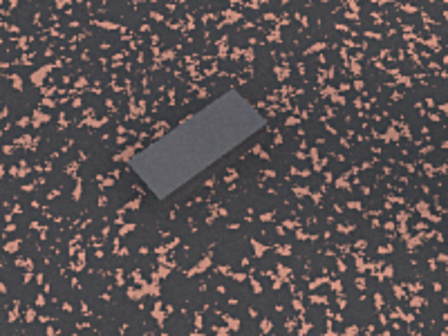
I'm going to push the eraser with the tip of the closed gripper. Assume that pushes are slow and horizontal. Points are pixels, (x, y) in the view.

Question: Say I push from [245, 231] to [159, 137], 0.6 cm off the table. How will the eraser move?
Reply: It slides, and turns clockwise by about 55° (seen from above).
